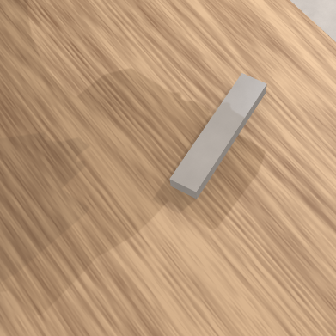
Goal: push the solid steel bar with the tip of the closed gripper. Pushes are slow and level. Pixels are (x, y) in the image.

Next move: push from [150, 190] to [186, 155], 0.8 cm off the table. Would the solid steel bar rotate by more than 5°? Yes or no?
No
